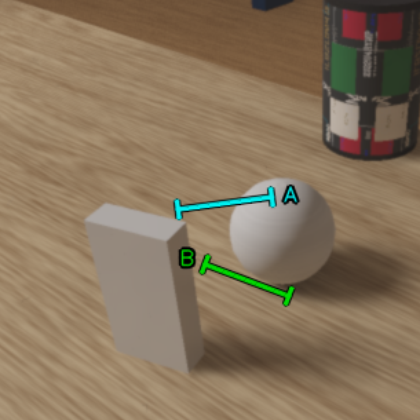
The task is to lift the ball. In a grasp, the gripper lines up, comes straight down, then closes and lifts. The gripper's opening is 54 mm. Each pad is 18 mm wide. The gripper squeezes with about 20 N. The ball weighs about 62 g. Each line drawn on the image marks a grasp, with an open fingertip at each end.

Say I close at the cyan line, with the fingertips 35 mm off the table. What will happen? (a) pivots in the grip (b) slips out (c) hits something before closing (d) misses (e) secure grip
c
